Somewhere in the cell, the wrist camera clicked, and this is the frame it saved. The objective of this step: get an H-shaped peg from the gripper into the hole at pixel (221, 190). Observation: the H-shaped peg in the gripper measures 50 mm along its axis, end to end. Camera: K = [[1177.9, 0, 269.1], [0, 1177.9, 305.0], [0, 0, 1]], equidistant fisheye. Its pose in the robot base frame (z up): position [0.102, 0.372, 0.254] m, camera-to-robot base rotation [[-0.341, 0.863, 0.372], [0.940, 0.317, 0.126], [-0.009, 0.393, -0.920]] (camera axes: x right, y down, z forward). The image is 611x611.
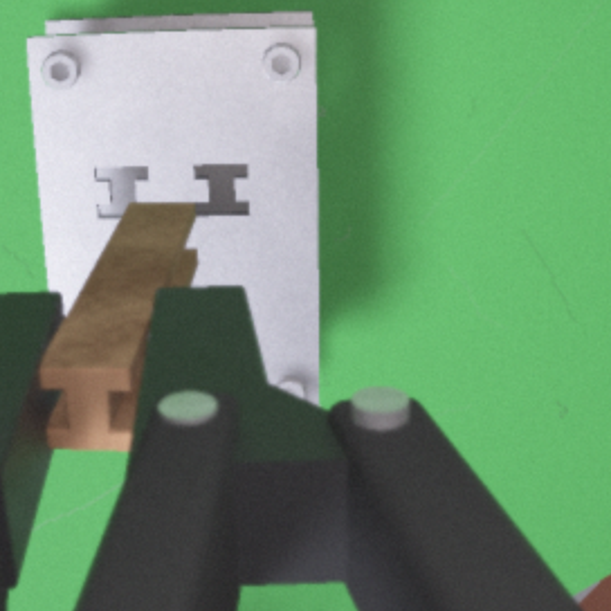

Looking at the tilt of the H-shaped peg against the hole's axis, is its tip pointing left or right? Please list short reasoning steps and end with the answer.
Tip at (164, 232)
30 mm back along its center line: (124, 325)
If it were straight, that would be at (139, 325)
The difference has a component of 15.0 px left
At about 9.14 px/mm, that's 15.0 / 9.14 = 1.6 mm
Its tail end leans asin(1.6 / 30) = 3° that way, so its tip points right
=> Right
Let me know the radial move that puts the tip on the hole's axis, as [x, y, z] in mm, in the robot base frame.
[4.3, 7.6, 0.0]
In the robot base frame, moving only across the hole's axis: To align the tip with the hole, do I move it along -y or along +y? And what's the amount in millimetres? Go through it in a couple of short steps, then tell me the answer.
Move right ≈ 7.0 mm, along [-0.13, 0.99, 0.00]
Move to the far side ≈ 5.2 mm, along [0.99, 0.13, 0.00]
y: 7.0 × 0.99 + 5.2 × 0.13 = 7.6 mm
=> +y, 7.6 mm
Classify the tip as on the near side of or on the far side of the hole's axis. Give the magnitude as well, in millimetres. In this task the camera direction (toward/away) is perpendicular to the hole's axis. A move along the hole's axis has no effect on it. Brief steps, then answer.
Tip at (164, 232), hole at (221, 190)
Gap along the axis ≈ 39.7 mm
Pushed straight in, it lands at (186, 152)
Its miss has a component of 30.0 px to the near side
Scale that way ≈ 5.79 px/mm
Offset = 30.0 / 5.79 = 5.2 mm
=> Near side, 5.2 mm
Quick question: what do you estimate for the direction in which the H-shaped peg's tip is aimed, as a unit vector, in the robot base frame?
[-0.02, 0.05, -1.00]
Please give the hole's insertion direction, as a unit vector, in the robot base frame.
[0.00, 0.00, -1.00]
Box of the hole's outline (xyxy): [193, 163, 249, 216]
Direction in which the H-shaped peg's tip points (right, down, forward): [0.07, -0.39, 0.92]
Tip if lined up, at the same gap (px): (207, 279)
